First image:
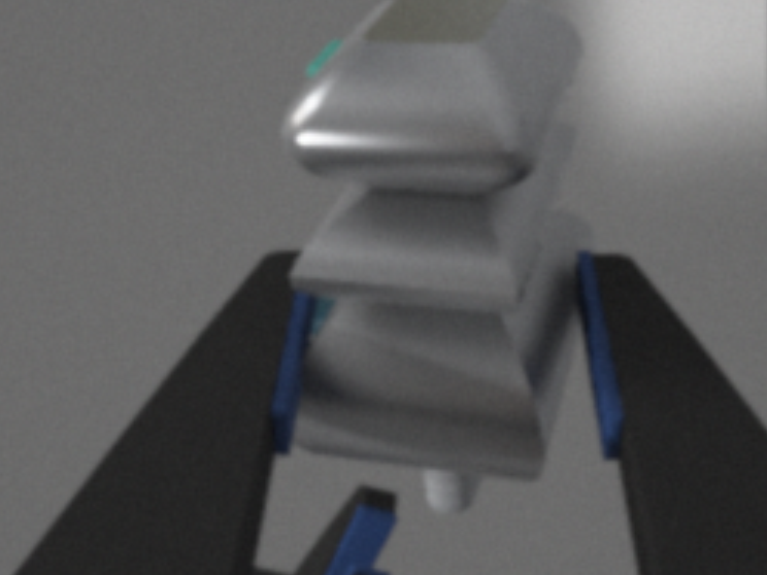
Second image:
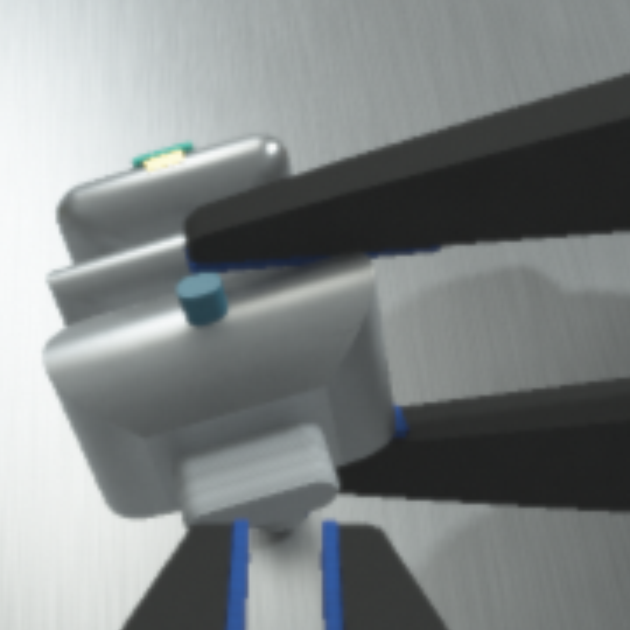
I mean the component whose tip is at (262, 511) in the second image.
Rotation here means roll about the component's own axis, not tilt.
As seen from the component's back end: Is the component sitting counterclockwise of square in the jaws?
No
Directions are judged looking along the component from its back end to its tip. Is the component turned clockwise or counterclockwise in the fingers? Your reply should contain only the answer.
Clockwise
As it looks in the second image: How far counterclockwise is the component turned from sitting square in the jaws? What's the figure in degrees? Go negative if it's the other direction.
14
